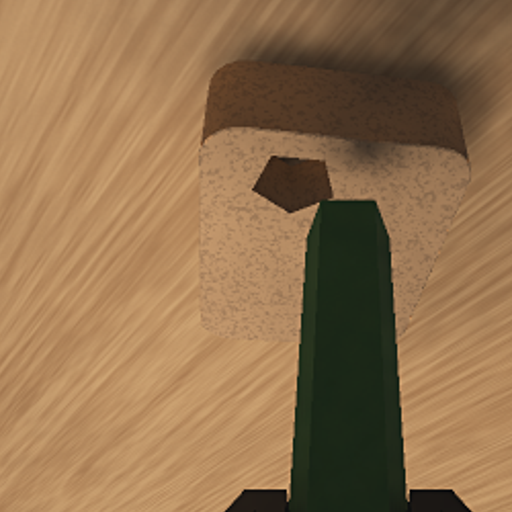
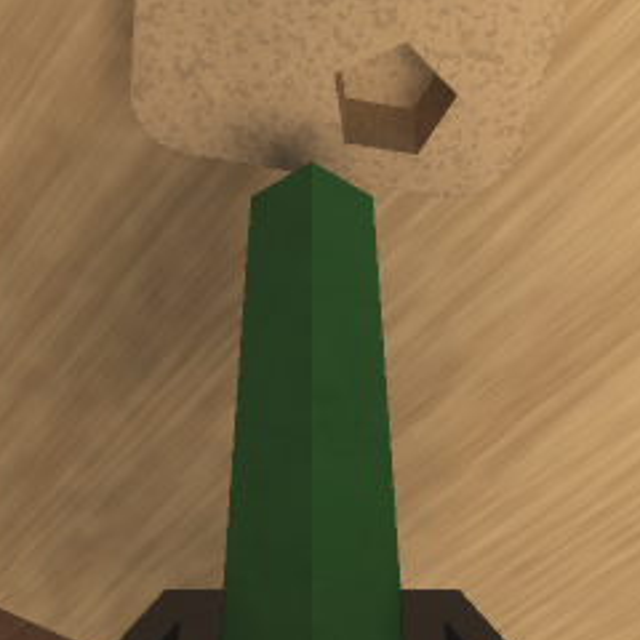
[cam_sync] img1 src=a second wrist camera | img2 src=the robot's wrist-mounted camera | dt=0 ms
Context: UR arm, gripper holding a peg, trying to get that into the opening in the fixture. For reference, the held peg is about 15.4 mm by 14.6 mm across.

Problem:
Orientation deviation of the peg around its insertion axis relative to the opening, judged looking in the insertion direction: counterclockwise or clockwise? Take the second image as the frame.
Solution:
counterclockwise
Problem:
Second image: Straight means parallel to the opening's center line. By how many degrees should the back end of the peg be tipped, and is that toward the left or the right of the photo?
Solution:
2.0°, toward the left.
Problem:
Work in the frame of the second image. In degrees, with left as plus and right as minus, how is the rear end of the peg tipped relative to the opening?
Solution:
-2.0°
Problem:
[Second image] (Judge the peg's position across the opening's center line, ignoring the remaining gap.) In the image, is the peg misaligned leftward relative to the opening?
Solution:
Yes
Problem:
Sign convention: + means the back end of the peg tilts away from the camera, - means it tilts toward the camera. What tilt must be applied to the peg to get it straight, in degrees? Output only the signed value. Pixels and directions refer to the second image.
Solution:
-8.0
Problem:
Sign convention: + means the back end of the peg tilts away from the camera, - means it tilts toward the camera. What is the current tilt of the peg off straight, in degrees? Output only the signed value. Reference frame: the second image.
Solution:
+8.0
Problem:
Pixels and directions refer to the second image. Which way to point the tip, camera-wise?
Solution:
Away from the camera.
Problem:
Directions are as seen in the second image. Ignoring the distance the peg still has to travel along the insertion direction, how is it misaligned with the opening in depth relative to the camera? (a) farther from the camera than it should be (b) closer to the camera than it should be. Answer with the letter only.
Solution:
a
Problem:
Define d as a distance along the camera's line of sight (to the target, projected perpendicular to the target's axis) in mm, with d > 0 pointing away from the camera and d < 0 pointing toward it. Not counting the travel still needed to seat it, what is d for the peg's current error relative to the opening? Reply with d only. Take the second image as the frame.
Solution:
6.3
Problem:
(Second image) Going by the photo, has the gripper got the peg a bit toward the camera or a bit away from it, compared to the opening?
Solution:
A bit away from the camera, 6.3 mm.
